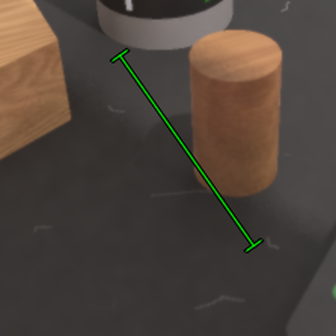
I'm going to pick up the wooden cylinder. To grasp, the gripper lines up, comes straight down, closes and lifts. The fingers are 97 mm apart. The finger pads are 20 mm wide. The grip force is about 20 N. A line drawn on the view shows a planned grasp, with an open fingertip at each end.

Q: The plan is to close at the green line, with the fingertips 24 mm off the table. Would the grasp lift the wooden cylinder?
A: No
